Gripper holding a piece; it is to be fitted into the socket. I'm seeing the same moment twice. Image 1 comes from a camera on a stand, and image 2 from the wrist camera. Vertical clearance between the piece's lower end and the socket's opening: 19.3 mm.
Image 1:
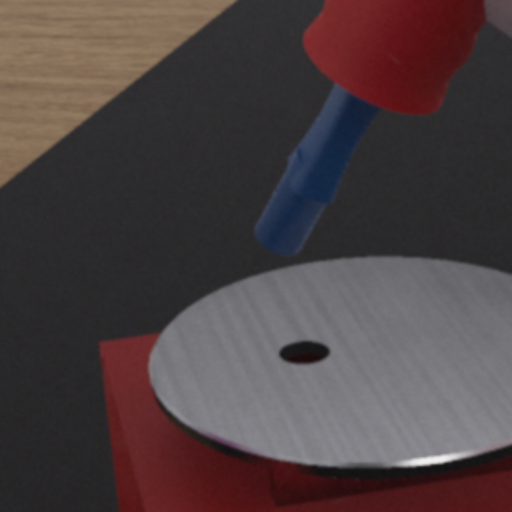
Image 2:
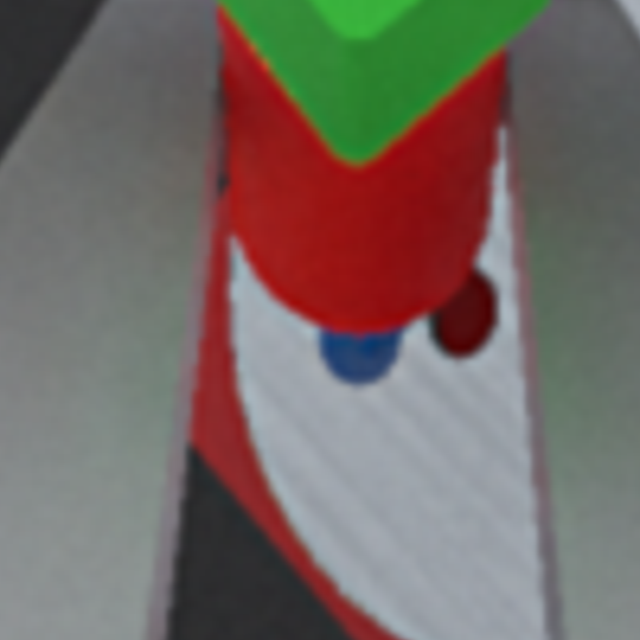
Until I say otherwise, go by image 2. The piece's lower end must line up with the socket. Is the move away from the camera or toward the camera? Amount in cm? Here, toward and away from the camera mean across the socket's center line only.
Away, 0.33 cm

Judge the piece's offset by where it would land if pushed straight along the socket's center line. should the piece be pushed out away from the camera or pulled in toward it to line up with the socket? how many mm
pushed out away from the camera, 3.3 mm

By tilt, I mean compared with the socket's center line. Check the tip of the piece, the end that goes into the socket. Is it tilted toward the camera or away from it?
Away from it

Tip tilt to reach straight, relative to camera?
25° toward the camera.

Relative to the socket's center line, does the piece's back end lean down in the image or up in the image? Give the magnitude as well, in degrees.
Up, 18 degrees

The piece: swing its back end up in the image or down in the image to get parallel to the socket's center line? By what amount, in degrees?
Down, 18 degrees
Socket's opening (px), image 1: (304, 352)
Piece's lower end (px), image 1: (276, 240)
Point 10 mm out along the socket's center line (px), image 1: (299, 286)
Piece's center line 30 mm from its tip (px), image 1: (379, 56)
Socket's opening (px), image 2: (463, 311)
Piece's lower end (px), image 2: (360, 340)
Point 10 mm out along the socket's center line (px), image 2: (405, 286)
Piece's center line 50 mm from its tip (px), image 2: (364, 48)
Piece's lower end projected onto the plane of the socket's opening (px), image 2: (476, 388)
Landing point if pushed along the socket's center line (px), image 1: (287, 371)
